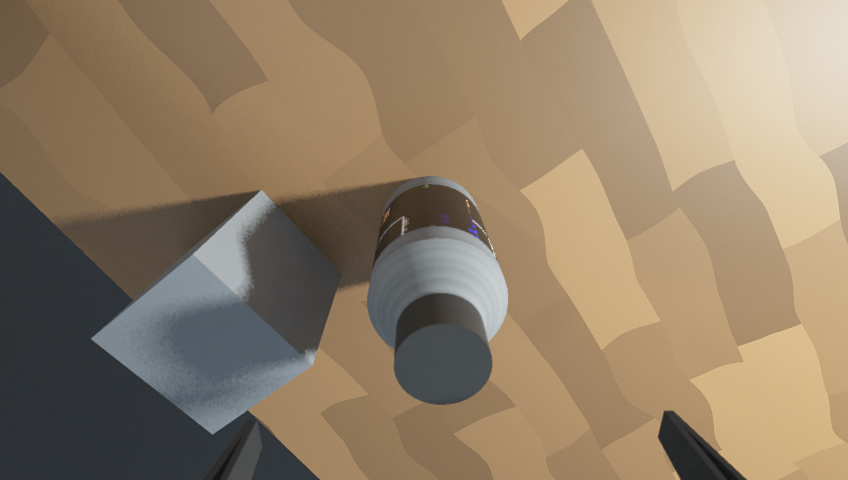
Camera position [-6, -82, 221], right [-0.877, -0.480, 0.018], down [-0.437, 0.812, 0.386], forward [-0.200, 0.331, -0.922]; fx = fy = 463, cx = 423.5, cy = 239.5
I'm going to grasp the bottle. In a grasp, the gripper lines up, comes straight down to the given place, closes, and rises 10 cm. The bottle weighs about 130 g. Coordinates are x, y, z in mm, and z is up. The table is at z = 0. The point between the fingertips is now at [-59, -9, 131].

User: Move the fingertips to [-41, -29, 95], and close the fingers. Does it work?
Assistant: No.

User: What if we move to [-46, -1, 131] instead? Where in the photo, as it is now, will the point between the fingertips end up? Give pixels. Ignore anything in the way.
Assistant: [401, 431]

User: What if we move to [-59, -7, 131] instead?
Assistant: [457, 433]

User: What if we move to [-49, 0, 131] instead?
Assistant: [410, 439]

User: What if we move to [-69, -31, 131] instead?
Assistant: [543, 383]

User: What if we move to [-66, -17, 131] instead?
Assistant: [504, 418]

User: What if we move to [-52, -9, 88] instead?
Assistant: [432, 324]
